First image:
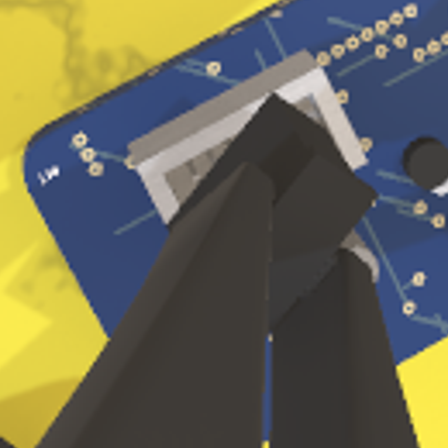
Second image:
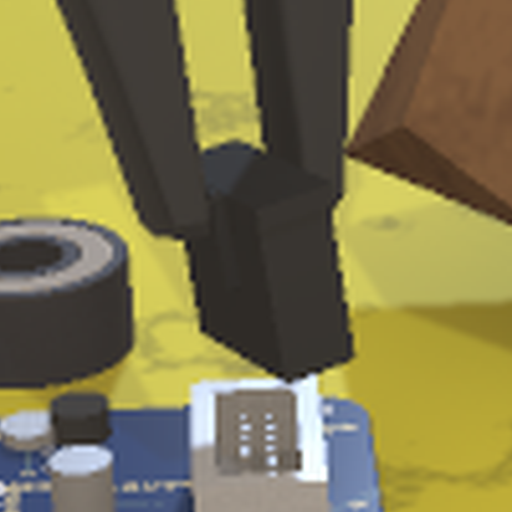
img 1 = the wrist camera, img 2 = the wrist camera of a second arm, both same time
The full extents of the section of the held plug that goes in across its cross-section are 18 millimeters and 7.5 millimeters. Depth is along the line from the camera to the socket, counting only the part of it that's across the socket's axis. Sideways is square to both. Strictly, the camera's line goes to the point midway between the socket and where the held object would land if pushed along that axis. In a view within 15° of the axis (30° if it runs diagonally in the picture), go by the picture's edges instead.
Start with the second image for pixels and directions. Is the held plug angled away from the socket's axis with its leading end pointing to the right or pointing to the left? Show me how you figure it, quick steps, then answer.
Leading end at (277, 348)
10 mm back along its center line: (259, 251)
If it were straight, that would be at (272, 251)
The difference has a component of 12.5 px to the left
At about 10.61 px/mm, that's 12.5 / 10.61 = 1.2 mm
Its tail end leans asin(1.2 / 10) = 7° that way, so its leading end points to the right
=> Right

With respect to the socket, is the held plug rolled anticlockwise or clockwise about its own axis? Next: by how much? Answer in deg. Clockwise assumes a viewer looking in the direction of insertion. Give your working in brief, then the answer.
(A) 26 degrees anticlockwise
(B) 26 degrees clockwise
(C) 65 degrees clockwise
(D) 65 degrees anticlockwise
Across its leading end, its midline runs from (242, 360) to (311, 335)
Matched to the socket, that would run from (238, 354) to (315, 341)
So it's rolled about 26° anticlockwise
=> A

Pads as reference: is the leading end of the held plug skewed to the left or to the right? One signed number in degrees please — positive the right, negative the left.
+6

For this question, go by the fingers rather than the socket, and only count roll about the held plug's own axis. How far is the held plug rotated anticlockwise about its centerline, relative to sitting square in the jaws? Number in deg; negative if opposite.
+6

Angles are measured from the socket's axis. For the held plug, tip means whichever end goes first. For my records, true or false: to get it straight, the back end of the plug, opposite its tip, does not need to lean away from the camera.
True

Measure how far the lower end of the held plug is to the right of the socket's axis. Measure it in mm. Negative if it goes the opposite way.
+2.3

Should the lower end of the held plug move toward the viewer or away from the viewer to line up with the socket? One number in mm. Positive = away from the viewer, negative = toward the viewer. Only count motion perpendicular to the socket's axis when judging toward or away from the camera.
-1.5

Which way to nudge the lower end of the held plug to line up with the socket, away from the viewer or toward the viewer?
Toward
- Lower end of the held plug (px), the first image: (245, 174)
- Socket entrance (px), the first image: (253, 164)
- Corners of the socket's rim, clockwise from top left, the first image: (162, 173), (311, 92), (342, 154), (195, 235)
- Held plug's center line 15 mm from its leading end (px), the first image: (277, 241)
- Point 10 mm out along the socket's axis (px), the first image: (272, 193)
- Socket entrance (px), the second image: (256, 430)
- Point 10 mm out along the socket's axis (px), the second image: (251, 335)
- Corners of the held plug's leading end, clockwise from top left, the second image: (201, 335), (267, 311), (356, 361), (286, 386)
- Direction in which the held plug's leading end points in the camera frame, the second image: [0.19, 0.86, 0.47]
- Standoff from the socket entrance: 7.9 mm
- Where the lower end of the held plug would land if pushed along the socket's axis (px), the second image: (280, 421)
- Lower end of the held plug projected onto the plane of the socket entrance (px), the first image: (232, 152)
